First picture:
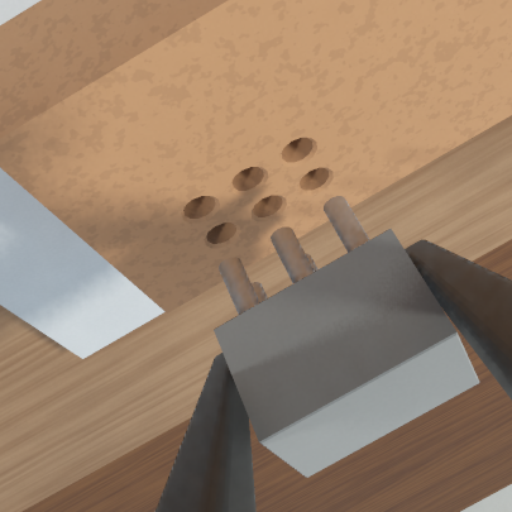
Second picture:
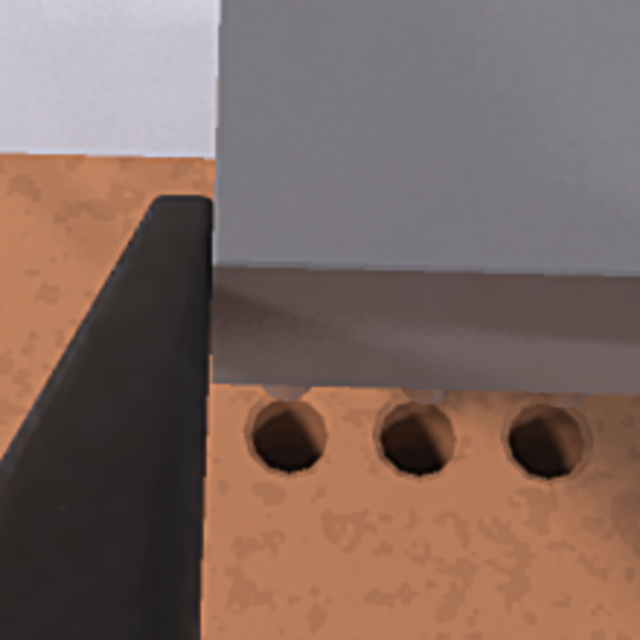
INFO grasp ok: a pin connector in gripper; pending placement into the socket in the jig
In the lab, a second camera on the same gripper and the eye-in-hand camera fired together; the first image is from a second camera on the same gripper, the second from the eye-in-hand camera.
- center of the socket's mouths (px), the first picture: x=259, y=195
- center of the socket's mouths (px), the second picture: x=416, y=373
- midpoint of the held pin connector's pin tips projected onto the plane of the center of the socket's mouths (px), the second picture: x=406, y=377
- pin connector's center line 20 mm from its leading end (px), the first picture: x=332, y=327
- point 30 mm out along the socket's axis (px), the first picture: x=316, y=305
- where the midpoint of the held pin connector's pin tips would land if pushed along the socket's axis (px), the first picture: x=262, y=192
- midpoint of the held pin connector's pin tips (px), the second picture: x=423, y=312
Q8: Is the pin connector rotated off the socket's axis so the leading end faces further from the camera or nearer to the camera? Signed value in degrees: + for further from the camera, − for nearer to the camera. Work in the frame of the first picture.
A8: 0.0
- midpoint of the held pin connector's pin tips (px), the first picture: x=291, y=248
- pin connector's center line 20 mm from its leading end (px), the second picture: x=447, y=214
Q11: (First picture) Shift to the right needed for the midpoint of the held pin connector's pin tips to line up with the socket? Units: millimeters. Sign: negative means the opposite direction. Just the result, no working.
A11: -0.9
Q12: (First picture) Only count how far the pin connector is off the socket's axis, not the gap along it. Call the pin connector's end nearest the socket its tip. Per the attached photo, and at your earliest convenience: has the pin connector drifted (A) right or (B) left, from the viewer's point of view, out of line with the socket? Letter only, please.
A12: A
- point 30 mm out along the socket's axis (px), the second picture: x=450, y=242
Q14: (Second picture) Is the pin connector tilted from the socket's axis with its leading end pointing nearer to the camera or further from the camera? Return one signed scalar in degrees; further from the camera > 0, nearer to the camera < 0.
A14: 0.0
